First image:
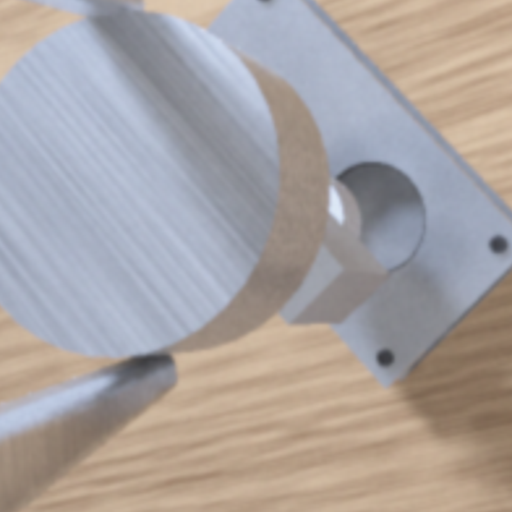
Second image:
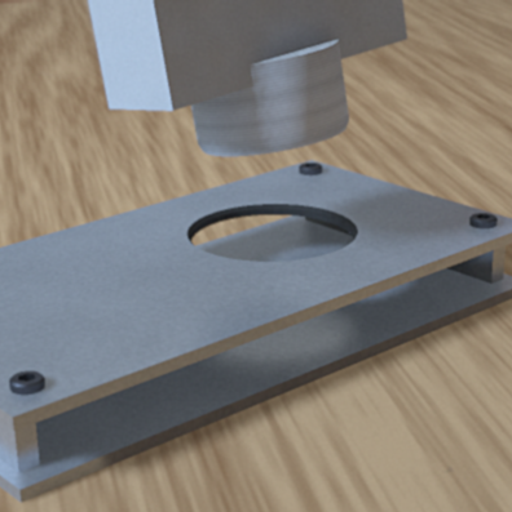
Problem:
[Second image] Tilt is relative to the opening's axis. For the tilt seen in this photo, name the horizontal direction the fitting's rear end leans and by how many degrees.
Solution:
Left, 8°
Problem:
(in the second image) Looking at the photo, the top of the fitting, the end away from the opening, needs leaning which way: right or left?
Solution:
right
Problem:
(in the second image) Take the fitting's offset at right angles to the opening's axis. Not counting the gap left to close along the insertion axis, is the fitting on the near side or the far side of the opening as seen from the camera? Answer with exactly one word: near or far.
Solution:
near
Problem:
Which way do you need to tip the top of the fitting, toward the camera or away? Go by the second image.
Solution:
toward
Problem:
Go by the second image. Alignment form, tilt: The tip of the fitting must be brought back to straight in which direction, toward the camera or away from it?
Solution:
The tip must be brought back 5° away from the camera.
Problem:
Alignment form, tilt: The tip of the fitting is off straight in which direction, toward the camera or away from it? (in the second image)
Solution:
The tip is off straight by 5° toward the camera.
